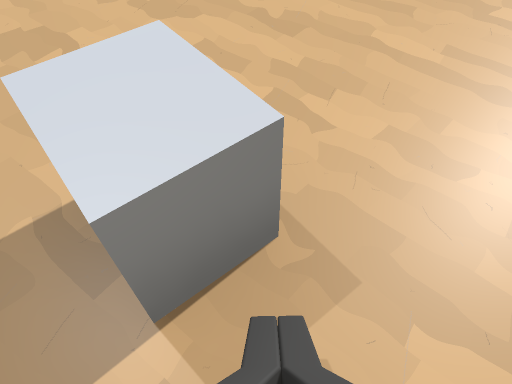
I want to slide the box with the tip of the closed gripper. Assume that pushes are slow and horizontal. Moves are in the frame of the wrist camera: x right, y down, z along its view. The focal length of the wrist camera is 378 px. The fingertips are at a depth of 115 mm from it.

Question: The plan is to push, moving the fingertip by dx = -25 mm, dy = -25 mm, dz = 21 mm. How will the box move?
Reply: It slides along with almost no turn.

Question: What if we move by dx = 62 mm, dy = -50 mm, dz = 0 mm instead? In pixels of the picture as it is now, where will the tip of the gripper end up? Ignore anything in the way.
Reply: (480, 172)

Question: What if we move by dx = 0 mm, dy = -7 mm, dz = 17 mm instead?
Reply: (274, 298)
